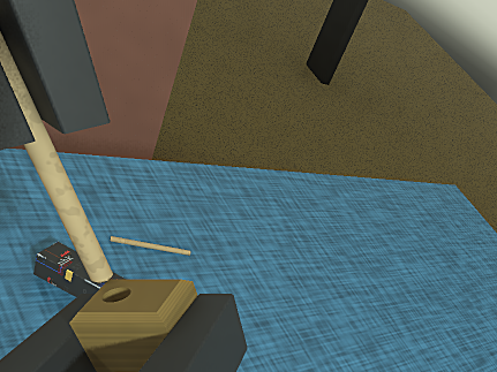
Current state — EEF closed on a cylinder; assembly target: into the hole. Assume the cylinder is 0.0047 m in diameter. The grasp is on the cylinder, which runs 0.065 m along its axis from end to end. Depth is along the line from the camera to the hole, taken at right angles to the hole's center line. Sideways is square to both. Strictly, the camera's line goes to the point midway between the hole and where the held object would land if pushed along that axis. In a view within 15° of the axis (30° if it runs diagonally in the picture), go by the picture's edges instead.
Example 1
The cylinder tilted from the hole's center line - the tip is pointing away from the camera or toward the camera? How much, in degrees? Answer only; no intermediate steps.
0°
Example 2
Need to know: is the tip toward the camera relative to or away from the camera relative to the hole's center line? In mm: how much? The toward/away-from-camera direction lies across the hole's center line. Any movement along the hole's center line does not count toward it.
Away, 6.5 mm
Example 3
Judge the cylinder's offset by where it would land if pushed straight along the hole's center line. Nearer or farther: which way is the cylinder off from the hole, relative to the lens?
Farther
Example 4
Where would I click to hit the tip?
(102, 278)
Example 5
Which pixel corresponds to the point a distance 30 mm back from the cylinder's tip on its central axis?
(44, 157)
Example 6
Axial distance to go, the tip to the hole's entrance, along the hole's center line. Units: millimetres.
1.6 mm
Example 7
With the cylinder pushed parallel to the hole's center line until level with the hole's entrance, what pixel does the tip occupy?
(105, 284)
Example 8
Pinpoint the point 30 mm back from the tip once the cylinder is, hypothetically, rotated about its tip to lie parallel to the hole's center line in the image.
(44, 157)
